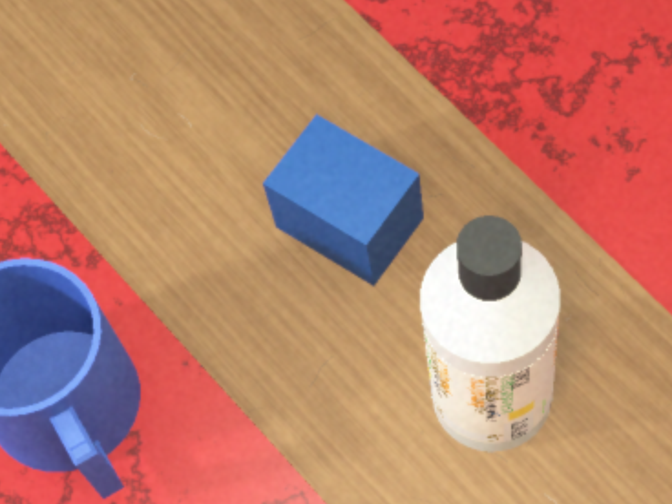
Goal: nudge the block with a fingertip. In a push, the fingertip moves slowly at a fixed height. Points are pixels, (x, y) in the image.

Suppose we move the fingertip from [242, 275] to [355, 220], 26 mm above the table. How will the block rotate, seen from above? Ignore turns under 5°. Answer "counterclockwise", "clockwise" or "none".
counterclockwise
